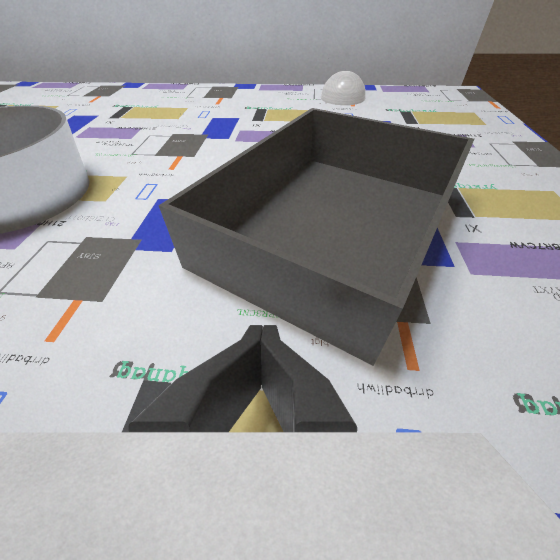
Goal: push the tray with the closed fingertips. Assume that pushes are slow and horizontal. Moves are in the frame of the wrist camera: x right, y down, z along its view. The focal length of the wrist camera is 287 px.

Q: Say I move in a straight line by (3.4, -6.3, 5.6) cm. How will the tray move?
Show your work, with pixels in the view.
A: The push goes from (263, 348) to (319, 235).
In the view, it goes mostly up.
The center of mass is at (332, 210). Projected to the push's height, it's at (333, 202).
The push's line passes through the center of mass.
Pushing up, through the center of mass, slides it with almost no turn.
Answer: It slides along with almost no turn.
